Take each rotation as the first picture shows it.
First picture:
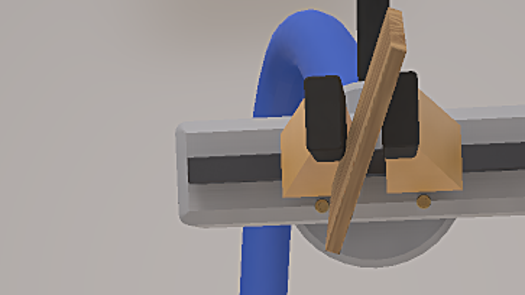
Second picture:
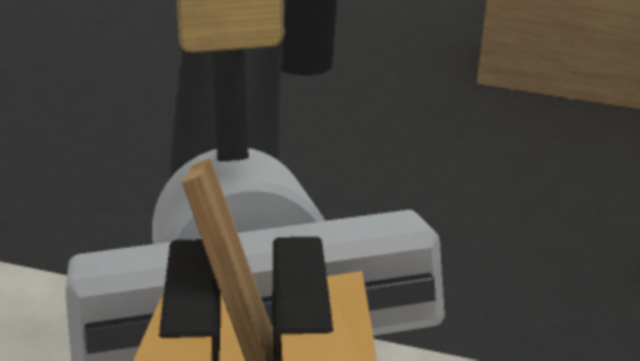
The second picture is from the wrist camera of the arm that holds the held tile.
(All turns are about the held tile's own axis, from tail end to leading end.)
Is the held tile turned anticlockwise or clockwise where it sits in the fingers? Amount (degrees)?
19.9° clockwise
